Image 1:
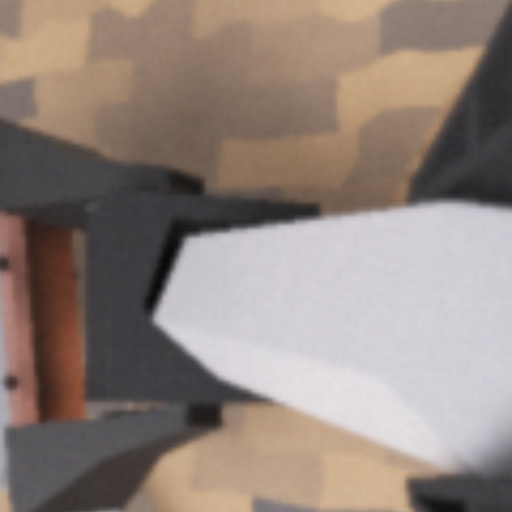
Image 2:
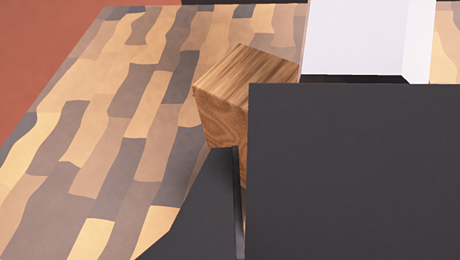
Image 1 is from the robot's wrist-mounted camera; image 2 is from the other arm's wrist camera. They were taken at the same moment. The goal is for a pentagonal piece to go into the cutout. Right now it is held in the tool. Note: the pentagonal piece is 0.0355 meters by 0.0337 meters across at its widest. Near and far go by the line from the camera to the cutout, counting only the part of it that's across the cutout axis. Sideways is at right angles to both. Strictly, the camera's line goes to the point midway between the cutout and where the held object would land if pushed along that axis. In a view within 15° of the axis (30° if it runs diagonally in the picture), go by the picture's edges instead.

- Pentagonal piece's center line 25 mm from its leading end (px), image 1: (252, 306)
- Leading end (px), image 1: (225, 303)
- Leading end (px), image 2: (353, 91)
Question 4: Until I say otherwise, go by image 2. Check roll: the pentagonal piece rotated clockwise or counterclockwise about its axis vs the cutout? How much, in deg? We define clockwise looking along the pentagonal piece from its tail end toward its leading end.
3° clockwise
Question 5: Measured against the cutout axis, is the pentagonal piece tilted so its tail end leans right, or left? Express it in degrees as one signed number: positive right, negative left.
7
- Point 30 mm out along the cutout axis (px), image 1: (250, 272)
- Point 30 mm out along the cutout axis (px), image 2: (336, 4)
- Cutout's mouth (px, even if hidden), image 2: (336, 108)
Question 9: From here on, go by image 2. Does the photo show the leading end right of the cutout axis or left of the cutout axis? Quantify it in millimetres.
4 mm right
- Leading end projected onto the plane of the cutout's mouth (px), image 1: (220, 304)
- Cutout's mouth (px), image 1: (218, 286)
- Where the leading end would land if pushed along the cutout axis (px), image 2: (353, 109)
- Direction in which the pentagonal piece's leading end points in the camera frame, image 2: [-0.15, 0.98, -0.09]
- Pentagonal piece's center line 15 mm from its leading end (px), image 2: (359, 39)
